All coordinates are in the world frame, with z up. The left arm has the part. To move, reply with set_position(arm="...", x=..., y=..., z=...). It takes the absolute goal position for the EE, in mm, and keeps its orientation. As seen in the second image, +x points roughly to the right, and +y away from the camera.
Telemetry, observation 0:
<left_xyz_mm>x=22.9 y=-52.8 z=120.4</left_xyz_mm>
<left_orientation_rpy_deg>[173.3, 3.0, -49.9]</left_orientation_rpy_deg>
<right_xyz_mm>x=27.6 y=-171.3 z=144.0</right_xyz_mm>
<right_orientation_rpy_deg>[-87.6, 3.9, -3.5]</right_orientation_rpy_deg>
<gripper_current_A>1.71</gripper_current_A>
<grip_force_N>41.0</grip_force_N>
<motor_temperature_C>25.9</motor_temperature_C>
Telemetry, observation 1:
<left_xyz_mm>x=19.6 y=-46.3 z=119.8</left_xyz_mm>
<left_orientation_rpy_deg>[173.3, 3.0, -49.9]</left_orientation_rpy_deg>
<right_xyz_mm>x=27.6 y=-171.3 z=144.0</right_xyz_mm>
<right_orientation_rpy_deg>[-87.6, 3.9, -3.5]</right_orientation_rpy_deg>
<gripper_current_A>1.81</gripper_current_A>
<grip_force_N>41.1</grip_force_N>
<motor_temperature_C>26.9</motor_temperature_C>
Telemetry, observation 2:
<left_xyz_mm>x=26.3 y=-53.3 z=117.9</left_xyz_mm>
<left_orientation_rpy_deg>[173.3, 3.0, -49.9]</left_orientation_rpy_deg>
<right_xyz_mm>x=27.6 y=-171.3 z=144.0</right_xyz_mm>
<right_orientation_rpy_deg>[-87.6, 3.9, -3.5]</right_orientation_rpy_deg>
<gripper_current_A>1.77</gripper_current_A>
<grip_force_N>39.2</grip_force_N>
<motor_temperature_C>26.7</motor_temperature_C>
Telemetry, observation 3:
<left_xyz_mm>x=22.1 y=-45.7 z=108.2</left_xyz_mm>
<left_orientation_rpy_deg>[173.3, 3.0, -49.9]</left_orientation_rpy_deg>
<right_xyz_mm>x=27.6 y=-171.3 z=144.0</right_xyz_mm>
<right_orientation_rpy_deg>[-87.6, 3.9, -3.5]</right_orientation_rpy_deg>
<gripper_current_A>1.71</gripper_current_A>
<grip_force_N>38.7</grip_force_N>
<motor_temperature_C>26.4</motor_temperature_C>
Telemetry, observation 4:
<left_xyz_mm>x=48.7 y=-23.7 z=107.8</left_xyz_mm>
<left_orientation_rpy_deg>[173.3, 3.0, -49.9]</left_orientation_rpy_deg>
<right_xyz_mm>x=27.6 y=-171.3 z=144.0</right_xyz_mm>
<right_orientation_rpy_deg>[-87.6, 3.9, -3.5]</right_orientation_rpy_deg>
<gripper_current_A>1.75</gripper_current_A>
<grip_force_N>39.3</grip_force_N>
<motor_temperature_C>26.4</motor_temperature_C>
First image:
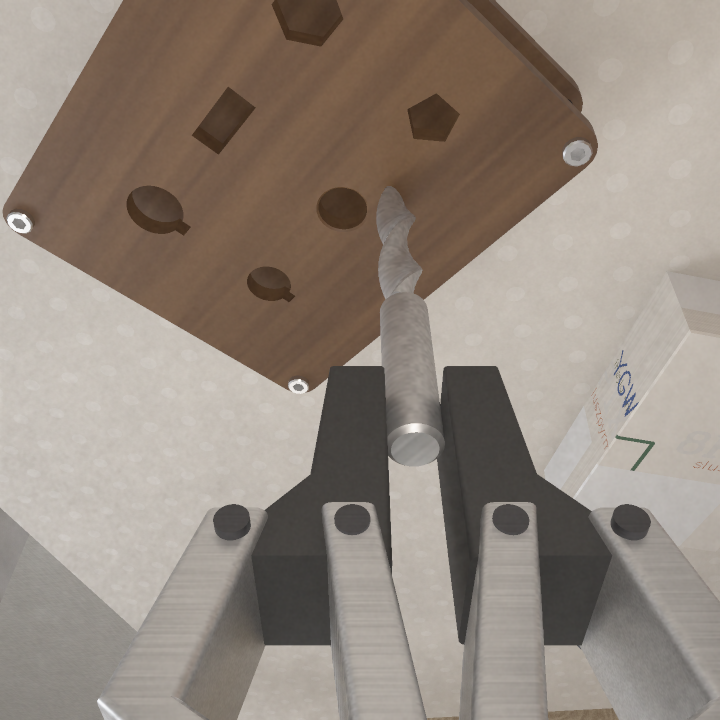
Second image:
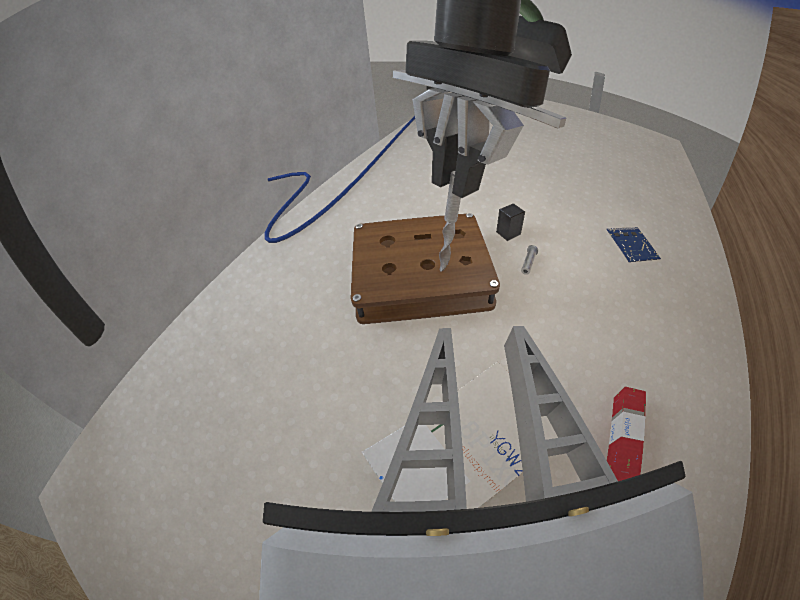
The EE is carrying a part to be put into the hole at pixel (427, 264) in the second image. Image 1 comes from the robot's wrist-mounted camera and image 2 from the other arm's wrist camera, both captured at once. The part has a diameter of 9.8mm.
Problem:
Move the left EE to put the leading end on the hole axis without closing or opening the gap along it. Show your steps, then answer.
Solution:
Now at x=48.7 y=-23.7 z=107.8
Move by x=-11.7 y=7.9 z=0.0
x: 48.7 - 11.7 = 37.0
y: -23.7 + 7.9 = -15.8
z: 107.8 + 0.0 = 107.8
Final answer: set_position(arm="left", x=37.0, y=-15.8, z=107.8)
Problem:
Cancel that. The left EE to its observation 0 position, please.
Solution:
set_position(arm="left", x=22.9, y=-52.8, z=120.4)
